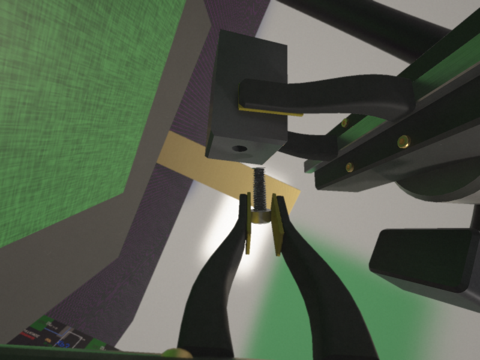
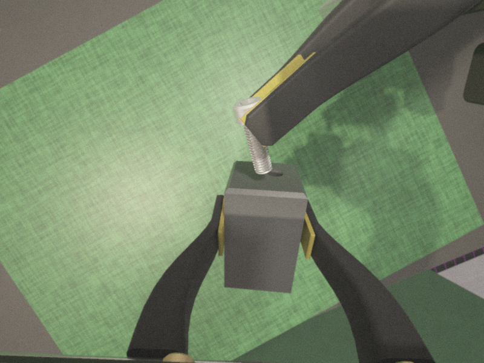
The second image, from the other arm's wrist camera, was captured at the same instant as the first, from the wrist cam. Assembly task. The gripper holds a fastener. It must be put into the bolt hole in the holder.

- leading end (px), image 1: (258, 167)
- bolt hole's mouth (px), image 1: (239, 148)
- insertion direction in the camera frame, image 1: [0.05, -0.97, 0.25]
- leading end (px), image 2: (263, 169)
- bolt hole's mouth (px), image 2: (274, 173)
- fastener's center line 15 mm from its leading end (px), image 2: (253, 128)
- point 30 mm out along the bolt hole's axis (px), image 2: (283, 89)
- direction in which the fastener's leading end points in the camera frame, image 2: [0.25, 0.81, 0.53]
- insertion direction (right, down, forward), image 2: [-0.03, 0.90, 0.43]
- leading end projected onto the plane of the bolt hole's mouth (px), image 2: (262, 183)
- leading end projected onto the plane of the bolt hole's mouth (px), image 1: (259, 155)
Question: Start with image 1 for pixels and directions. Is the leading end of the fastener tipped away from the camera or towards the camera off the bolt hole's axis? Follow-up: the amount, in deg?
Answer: towards, 18°
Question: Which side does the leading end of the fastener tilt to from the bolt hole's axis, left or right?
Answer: left
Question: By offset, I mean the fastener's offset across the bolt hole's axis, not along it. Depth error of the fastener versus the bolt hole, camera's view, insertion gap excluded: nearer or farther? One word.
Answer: farther
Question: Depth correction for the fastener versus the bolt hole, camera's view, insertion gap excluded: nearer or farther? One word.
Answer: nearer
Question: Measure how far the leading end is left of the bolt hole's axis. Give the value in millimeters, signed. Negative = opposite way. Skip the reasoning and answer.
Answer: -8
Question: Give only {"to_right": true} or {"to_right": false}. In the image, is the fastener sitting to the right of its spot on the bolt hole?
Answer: {"to_right": true}
